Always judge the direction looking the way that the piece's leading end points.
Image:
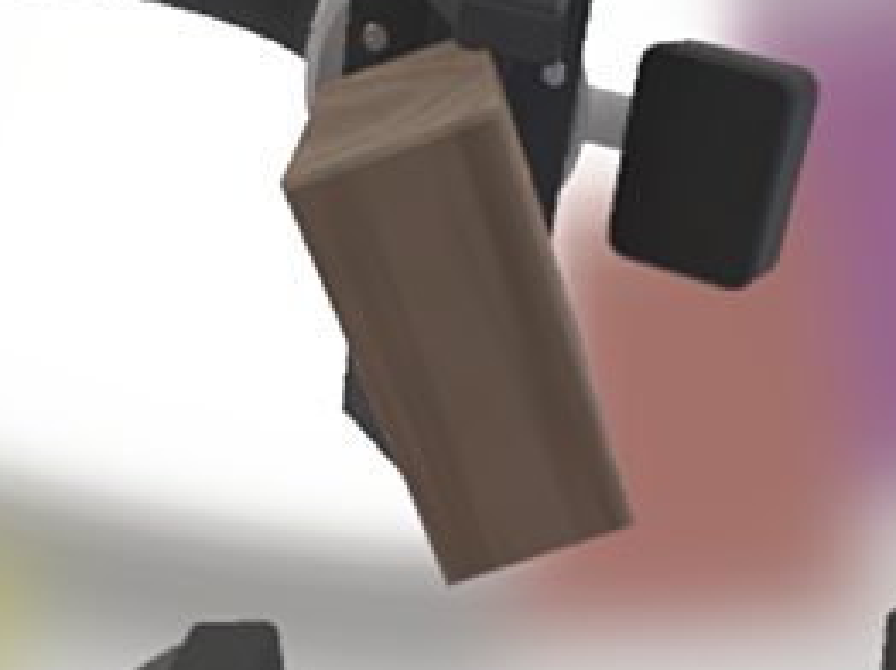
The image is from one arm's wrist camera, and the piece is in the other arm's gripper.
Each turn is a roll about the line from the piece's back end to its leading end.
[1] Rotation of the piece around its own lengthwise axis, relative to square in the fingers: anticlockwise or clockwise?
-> clockwise
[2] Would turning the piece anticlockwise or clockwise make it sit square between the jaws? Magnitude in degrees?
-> anticlockwise, 28°
